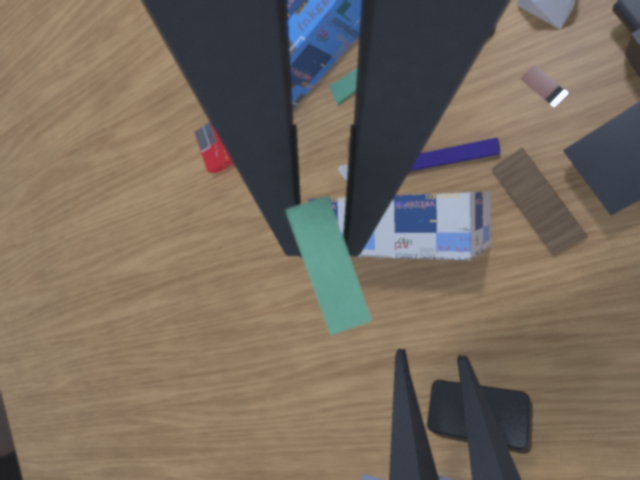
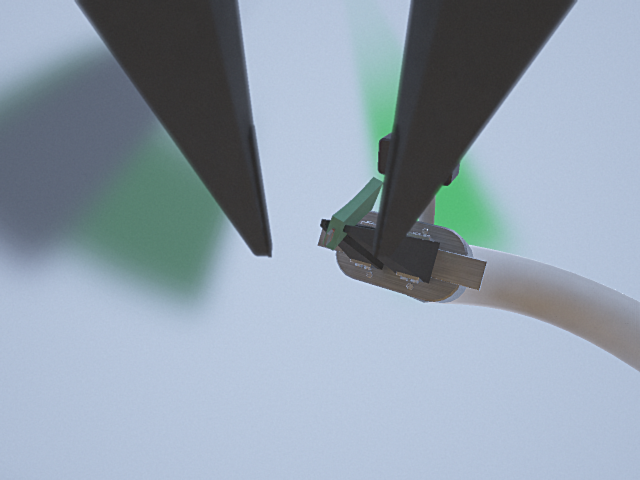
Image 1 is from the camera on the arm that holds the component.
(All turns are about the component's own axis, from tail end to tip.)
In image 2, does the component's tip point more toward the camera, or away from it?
Toward

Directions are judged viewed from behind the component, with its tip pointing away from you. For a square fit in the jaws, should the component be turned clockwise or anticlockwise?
Clockwise

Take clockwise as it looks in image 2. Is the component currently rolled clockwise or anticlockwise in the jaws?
Clockwise

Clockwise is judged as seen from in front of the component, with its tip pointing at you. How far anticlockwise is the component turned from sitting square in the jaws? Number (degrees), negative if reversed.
-19
